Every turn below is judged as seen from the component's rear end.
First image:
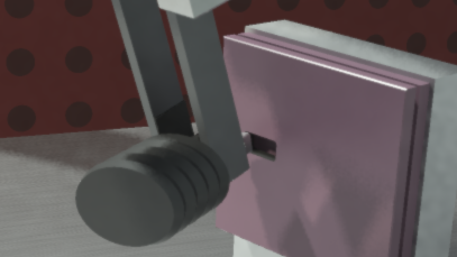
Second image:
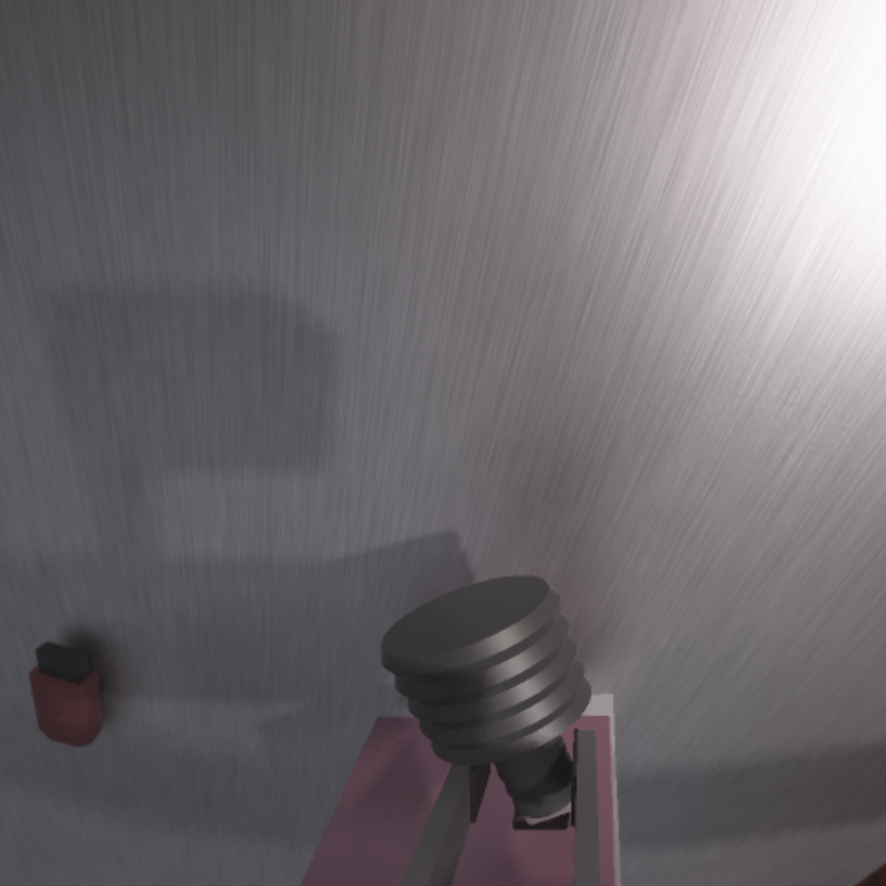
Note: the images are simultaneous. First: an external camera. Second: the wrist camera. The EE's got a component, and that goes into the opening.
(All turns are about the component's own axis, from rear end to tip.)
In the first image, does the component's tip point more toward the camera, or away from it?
away

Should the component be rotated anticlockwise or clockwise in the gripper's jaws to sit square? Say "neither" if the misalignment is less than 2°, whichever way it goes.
clockwise
